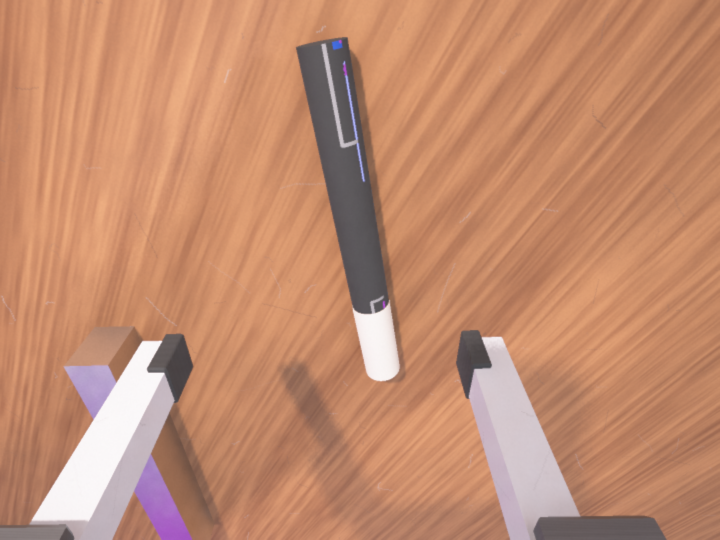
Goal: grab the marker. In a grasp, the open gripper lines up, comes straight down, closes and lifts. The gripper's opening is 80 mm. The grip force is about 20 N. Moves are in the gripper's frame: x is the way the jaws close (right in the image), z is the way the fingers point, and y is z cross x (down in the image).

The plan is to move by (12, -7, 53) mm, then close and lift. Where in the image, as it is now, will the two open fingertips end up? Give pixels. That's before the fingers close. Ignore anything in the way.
(259, 241) and (461, 239)

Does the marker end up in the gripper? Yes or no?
Yes

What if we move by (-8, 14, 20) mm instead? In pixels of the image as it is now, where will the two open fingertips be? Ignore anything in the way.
(193, 338) and (418, 336)

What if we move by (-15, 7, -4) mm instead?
(139, 377) and (408, 373)
